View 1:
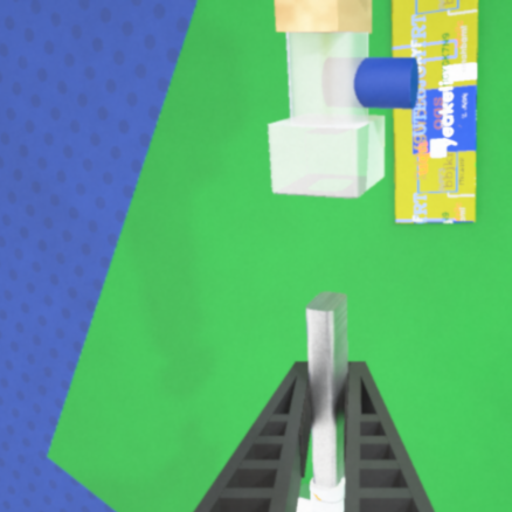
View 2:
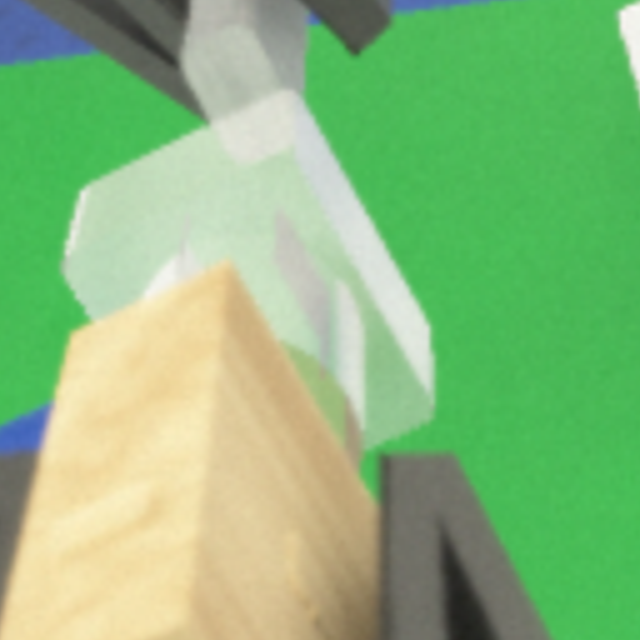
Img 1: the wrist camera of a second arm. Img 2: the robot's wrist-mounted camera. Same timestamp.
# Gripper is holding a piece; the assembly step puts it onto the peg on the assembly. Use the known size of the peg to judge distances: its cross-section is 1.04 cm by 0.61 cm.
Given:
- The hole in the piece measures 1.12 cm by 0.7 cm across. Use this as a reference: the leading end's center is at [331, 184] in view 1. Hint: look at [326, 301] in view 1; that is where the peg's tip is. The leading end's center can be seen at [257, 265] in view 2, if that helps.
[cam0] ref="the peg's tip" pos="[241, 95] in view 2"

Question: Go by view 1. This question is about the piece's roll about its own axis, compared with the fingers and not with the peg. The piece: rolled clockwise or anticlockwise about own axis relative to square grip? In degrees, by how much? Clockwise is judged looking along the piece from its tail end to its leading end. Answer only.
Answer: 28° anticlockwise

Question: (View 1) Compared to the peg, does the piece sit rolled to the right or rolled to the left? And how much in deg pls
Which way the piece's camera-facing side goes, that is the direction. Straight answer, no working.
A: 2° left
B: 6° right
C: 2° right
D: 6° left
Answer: C

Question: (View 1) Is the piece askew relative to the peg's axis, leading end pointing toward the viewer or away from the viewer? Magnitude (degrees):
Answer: 0°

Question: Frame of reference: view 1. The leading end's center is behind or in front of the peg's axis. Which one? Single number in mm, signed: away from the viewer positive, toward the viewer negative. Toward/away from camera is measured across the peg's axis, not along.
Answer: 4

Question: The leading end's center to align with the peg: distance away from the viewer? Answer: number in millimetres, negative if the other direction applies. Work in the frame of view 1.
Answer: -4
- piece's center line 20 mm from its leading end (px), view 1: [328, 72]
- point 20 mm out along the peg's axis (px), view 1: [324, 203]
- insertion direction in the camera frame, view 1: [0.00, 0.89, 0.45]
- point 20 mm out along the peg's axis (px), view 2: [228, 196]
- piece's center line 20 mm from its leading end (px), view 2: [244, 396]
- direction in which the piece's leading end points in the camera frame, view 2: [0.02, -0.44, 0.90]
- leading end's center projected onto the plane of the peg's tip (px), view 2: [268, 145]
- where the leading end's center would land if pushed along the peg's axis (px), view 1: [333, 293]

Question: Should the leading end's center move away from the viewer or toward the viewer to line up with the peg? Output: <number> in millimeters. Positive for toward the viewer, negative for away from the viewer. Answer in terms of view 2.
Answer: 4

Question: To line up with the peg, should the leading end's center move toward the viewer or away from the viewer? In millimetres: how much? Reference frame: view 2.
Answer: 4 mm toward
